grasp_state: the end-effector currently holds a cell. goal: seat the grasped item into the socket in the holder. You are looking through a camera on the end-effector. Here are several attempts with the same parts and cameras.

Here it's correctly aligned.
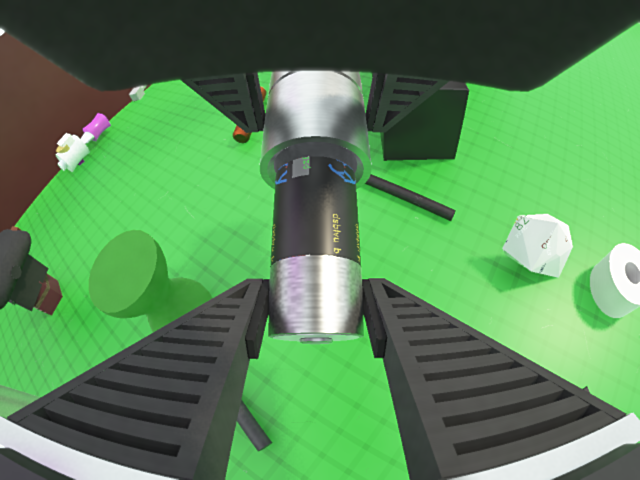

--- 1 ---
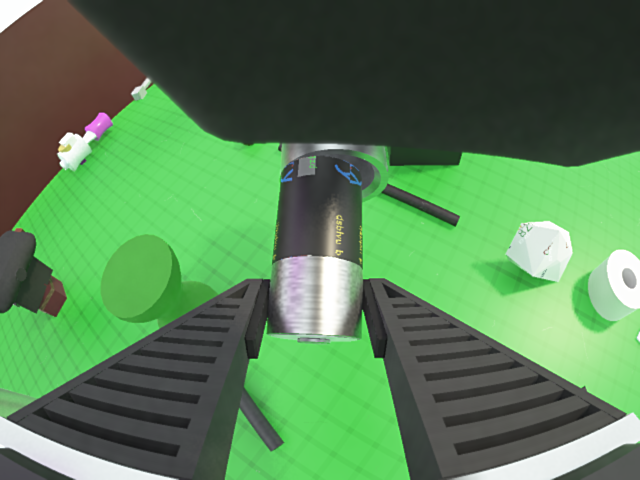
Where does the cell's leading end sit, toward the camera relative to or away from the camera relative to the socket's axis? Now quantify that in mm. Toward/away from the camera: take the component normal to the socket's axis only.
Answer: toward, 5 mm
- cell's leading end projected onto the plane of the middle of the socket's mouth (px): (321, 174)
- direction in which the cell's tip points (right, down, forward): [0.04, -0.93, 0.36]
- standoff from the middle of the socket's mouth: 2 mm

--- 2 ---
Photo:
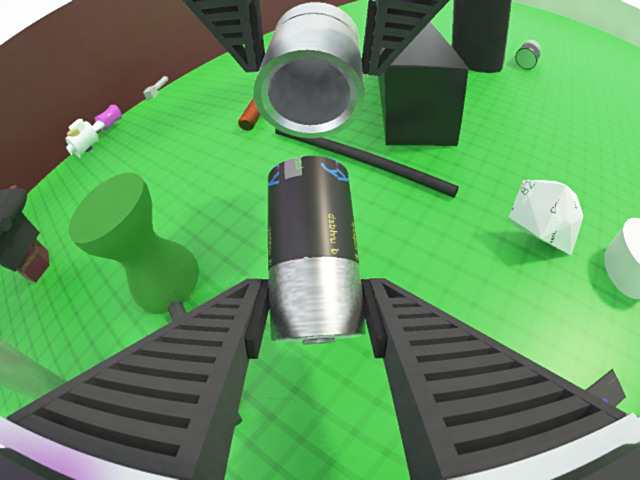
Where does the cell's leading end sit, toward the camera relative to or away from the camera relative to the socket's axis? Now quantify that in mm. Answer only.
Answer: away, 15 mm
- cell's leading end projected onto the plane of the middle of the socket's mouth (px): (312, 132)
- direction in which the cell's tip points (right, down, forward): [-0.07, -0.94, 0.34]
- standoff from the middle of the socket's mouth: 22 mm

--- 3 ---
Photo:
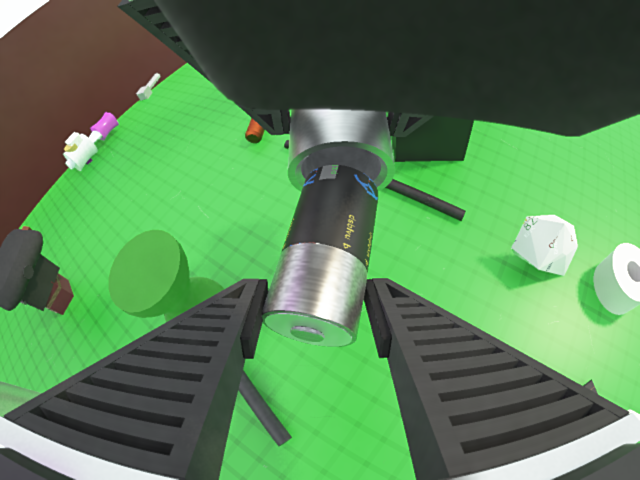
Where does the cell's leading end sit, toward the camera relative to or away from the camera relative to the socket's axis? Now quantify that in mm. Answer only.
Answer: away, 3 mm
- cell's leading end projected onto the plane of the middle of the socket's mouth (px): (340, 179)
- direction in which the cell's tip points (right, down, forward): [0.21, -0.81, 0.55]
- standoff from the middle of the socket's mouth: 5 mm

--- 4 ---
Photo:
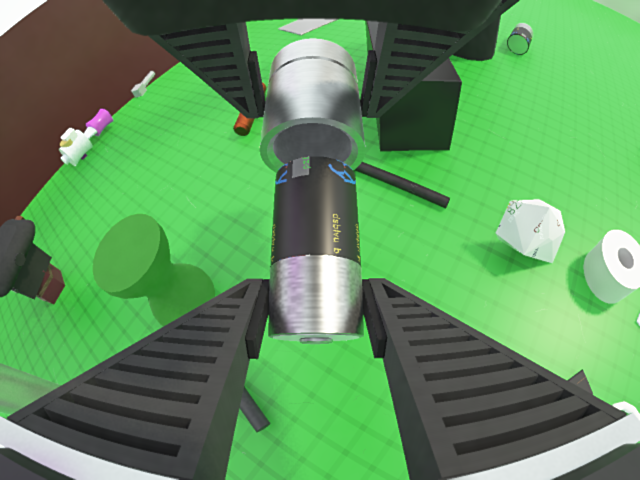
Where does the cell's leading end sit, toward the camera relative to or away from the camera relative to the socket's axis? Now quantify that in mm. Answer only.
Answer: toward, 2 mm
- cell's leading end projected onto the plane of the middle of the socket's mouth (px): (315, 150)
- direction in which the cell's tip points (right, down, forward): [-0.01, -0.93, 0.38]
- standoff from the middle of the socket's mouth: 12 mm

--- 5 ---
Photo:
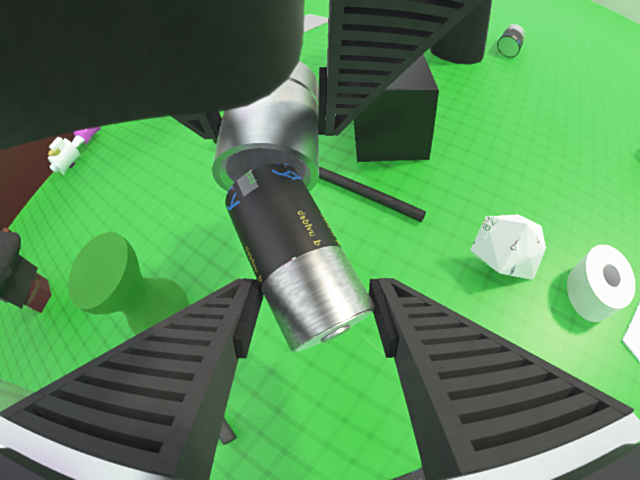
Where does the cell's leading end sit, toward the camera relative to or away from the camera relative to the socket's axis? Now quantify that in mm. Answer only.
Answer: toward, 3 mm
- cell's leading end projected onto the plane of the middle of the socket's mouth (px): (264, 172)
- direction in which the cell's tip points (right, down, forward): [-0.45, -0.82, 0.36]
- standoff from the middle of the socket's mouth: 7 mm

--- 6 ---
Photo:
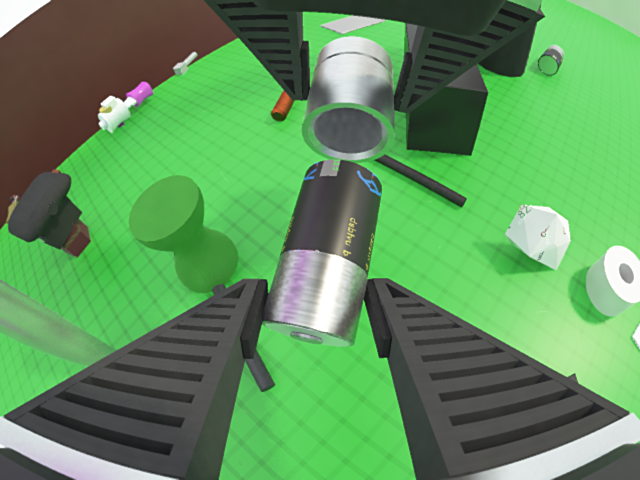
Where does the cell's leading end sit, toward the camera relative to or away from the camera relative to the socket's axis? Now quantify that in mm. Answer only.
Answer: toward, 8 mm
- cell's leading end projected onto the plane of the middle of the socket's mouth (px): (349, 123)
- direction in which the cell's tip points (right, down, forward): [0.22, -0.88, 0.42]
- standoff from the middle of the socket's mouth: 28 mm
